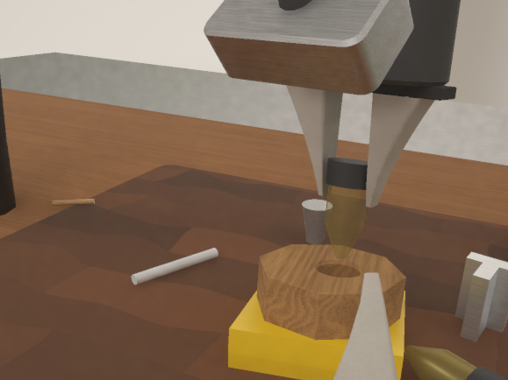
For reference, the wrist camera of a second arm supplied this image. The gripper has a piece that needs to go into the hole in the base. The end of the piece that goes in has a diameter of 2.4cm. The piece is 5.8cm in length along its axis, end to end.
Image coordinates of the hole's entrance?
(339, 268)
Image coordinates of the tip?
(340, 257)
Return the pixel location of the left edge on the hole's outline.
(317, 265)
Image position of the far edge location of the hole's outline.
(339, 261)
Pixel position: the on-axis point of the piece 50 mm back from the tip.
(351, 174)
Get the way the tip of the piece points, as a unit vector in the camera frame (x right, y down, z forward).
[-0.11, 0.97, 0.23]
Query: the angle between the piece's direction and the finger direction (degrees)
6 degrees
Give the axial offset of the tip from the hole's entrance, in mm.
9.5 mm
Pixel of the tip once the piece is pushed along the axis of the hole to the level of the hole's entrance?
(338, 272)
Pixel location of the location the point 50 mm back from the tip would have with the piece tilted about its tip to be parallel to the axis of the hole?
(349, 174)
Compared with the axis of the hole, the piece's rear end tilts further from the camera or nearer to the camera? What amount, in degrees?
further, 3 degrees
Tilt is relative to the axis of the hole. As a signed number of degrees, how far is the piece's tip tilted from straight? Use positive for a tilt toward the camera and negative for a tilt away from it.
+3°
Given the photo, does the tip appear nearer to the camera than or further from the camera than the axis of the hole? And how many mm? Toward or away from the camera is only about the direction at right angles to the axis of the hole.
nearer, 7.7 mm
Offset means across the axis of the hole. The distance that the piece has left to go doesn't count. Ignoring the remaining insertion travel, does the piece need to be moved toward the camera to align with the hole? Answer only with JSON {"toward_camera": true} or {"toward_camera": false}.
{"toward_camera": false}
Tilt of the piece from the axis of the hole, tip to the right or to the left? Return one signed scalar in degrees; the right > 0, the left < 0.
-1
